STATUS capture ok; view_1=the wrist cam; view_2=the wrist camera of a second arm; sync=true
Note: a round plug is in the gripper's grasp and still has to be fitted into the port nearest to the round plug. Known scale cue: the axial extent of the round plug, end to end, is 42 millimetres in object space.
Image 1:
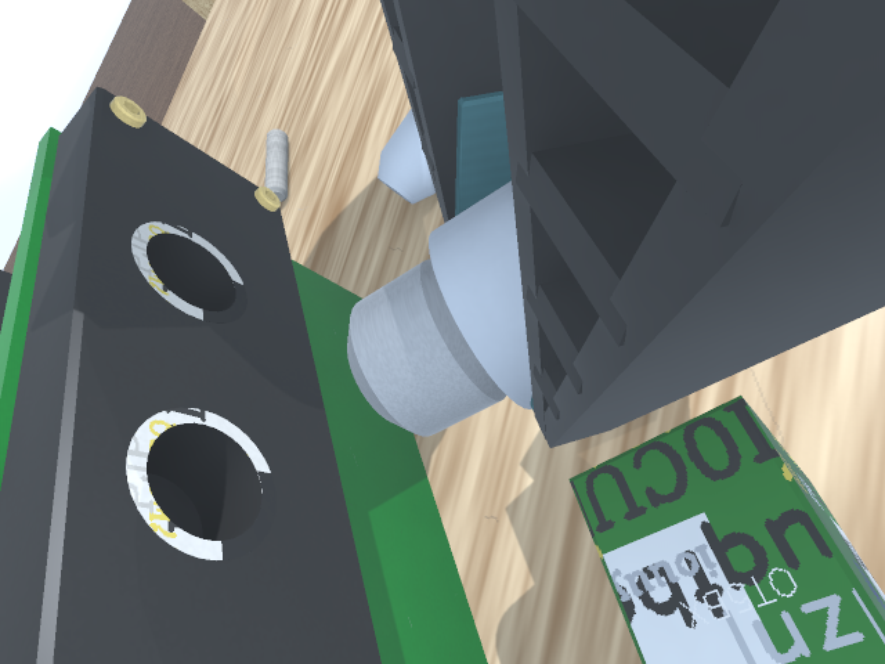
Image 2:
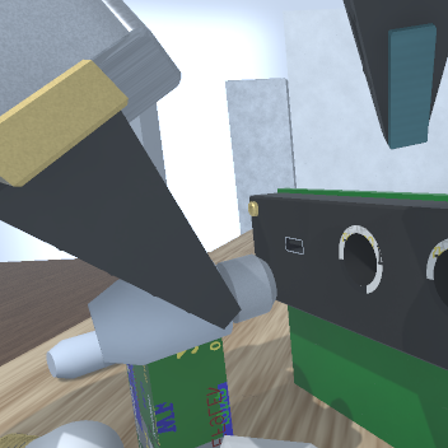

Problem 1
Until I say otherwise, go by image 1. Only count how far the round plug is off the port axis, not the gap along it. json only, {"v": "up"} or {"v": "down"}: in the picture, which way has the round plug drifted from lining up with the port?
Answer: {"v": "down"}
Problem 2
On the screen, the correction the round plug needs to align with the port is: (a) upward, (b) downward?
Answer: (a) upward
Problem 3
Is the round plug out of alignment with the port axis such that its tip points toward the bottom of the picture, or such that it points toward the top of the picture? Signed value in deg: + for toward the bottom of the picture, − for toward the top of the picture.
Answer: -7.6
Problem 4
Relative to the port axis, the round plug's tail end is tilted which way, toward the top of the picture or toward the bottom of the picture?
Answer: down
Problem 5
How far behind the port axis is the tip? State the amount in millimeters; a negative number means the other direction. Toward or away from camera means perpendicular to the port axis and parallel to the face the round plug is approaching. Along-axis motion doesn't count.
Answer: -1.5
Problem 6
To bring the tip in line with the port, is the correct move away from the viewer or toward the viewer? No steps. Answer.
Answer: away
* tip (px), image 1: [381, 376]
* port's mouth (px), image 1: [208, 479]
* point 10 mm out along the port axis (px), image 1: [256, 440]
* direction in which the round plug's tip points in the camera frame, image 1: [-0.82, 0.47, 0.32]
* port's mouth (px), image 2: [359, 259]
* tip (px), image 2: [267, 280]
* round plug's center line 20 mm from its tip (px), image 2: [193, 303]
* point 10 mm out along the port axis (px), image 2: [333, 265]
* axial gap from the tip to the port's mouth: 30.5 mm
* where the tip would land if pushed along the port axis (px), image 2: [353, 260]
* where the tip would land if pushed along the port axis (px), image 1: [216, 503]
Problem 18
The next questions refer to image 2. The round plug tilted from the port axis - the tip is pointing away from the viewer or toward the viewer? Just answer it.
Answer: toward
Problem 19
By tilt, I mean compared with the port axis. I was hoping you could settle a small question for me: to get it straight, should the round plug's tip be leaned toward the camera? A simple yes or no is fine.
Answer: No
